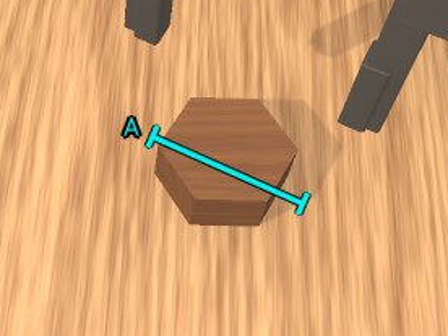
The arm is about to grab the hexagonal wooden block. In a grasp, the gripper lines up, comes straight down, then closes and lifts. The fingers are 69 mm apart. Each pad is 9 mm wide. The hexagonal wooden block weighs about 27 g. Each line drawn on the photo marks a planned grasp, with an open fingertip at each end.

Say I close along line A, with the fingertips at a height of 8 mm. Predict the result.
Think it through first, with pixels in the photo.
Open fingertips: (152, 136) and (302, 203)
Way in: clear.
The fingers overlap it by 13 mm from their tips.
Width at the pads: 49 mm
Once gripped, the pads press on it head-on.
Weight: about 27 g
Center of mass: (224, 161), 2 mm horizontally from the middle of where it's gripped
The pads can hold that.
Answer: It's held firmly, and lifts cleanly.
